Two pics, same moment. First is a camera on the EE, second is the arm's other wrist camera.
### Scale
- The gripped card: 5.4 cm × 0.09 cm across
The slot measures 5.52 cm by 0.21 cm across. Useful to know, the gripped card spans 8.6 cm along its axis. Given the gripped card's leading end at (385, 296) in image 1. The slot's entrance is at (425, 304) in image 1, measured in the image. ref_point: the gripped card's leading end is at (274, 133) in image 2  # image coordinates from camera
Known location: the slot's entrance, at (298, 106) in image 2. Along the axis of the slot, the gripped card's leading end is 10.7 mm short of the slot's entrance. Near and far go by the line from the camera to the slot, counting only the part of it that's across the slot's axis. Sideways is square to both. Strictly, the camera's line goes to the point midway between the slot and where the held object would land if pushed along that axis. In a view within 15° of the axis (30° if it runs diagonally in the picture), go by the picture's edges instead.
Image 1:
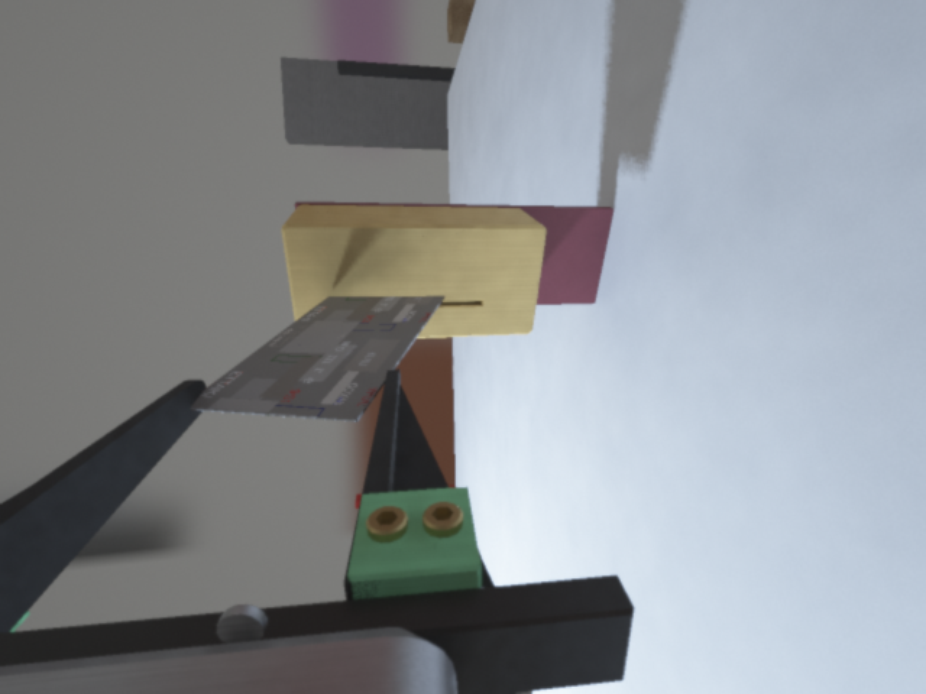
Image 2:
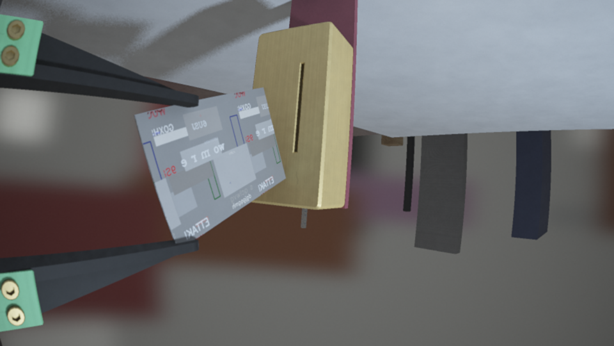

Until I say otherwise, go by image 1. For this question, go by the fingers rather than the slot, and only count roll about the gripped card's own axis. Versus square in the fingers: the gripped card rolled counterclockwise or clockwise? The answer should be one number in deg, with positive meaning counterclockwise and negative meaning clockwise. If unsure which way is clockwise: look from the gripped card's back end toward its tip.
5

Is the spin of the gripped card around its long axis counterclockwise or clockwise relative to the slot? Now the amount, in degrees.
Counterclockwise, 8°

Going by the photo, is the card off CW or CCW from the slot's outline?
It's off 8° CCW.

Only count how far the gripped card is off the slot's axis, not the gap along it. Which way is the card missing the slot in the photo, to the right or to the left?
It's missing it to the left.

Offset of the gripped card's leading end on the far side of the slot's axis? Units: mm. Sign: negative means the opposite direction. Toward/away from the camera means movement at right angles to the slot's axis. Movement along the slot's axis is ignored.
-10.6

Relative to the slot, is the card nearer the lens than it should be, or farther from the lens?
Nearer

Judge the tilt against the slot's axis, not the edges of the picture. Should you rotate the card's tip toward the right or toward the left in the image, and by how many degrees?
Toward the left, 22°

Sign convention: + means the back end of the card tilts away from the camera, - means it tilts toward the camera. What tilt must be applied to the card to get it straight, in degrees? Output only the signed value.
+2

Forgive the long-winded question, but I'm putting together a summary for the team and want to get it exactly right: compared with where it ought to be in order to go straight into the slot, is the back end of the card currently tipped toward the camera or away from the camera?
Toward
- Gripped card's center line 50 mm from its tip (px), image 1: (329, 351)
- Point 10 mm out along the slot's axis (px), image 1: (427, 313)
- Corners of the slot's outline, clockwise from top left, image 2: (300, 63), (303, 63), (296, 151), (293, 151)
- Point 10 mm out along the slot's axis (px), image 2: (290, 101)
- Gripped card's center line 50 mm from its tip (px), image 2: (216, 158)
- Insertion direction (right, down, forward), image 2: [0.45, 0.07, 0.89]
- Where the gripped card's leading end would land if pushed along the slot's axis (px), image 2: (283, 136)
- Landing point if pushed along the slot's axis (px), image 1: (384, 288)
